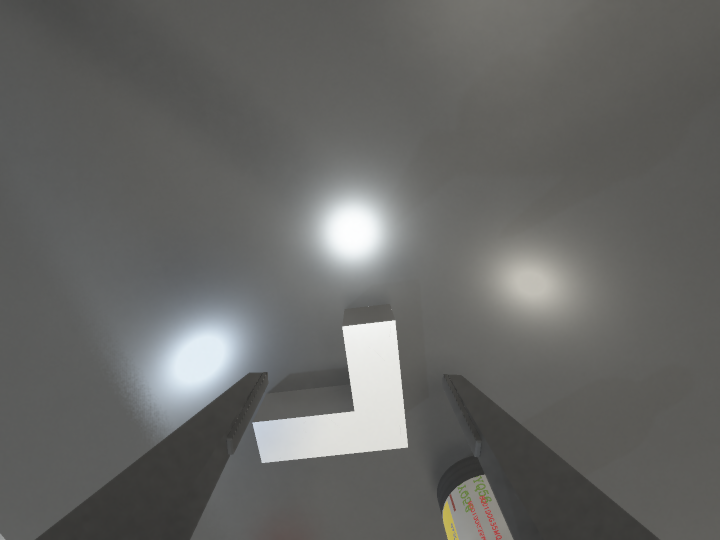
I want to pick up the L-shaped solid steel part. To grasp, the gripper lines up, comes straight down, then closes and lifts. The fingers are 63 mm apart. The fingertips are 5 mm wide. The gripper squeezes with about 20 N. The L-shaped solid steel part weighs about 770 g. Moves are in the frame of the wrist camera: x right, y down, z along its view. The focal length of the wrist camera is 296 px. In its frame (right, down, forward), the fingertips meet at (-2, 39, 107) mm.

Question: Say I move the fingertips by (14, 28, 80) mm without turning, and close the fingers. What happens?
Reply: It's held firmly, and lifts cleanly.

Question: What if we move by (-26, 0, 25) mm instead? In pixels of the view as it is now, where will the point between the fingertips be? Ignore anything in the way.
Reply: (298, 357)

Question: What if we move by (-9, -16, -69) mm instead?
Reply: (278, 453)
